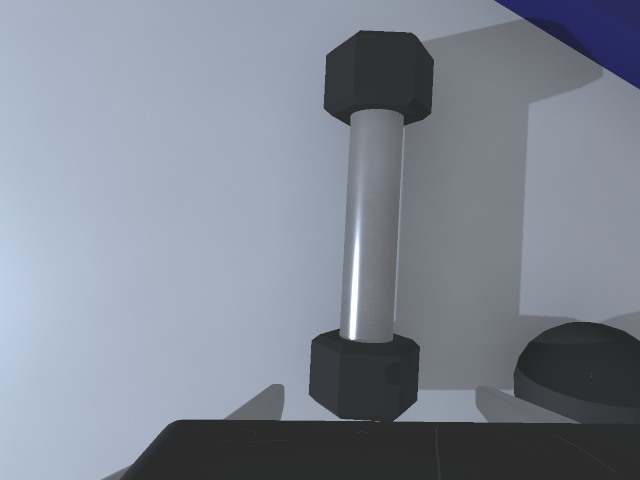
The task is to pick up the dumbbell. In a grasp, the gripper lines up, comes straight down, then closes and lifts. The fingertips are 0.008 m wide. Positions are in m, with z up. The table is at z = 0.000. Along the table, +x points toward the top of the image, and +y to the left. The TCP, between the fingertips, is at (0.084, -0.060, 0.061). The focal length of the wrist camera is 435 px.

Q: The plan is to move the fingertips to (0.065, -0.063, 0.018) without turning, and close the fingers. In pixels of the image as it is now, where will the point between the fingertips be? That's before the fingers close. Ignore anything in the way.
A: (376, 406)

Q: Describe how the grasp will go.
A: It slips out as the fingers close.

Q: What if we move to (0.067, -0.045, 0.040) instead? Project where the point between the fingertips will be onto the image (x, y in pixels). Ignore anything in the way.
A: (336, 419)

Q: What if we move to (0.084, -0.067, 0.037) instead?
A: (388, 375)

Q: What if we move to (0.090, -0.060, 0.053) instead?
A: (377, 372)
